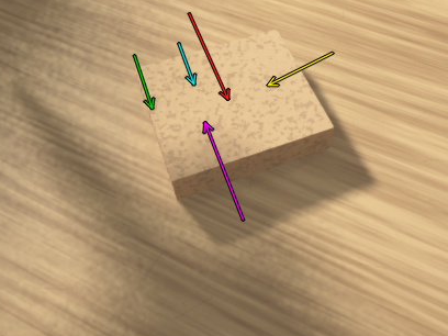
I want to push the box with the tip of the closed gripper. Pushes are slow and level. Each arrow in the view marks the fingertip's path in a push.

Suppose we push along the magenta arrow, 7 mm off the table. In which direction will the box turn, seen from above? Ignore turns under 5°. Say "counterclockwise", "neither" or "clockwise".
clockwise

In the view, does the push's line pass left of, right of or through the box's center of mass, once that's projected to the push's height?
Left of it

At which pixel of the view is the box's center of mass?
(230, 107)
